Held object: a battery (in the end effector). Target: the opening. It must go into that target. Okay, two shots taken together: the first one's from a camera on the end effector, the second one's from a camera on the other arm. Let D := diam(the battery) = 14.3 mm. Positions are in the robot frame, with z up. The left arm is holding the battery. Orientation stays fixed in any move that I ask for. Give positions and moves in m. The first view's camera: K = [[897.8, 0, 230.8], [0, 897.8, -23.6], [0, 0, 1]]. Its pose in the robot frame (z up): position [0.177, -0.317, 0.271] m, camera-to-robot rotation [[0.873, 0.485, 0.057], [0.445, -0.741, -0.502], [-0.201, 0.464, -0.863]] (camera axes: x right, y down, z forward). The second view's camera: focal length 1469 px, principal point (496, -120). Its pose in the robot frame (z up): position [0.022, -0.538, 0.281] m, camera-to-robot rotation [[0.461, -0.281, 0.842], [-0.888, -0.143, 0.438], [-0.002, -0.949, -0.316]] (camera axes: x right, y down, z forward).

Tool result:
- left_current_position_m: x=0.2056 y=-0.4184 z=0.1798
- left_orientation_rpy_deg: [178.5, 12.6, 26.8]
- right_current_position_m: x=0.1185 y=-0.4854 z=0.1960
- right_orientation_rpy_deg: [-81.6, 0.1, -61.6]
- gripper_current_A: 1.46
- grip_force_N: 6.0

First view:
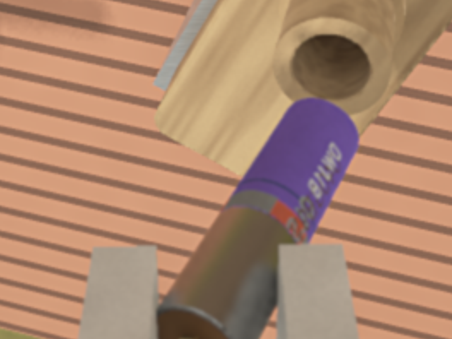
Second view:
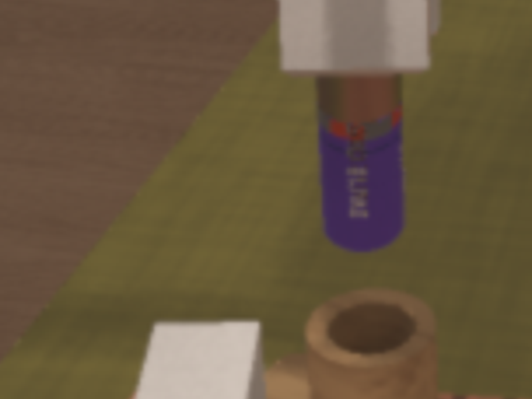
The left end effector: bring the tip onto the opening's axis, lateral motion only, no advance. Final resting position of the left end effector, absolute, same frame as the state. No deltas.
x=0.2055 y=-0.4193 z=0.1798
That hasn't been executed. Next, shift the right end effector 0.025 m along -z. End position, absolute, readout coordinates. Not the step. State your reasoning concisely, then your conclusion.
Now at x=0.1185 y=-0.4854 z=0.1960
Move by x=0.0000 y=0.0000 z=-0.0250
x: 0.1185 + 0.0000 = 0.1185
y: -0.4854 + 0.0000 = -0.4854
z: 0.1960 - 0.0250 = 0.1710
Final answer: x=0.1185 y=-0.4854 z=0.1710
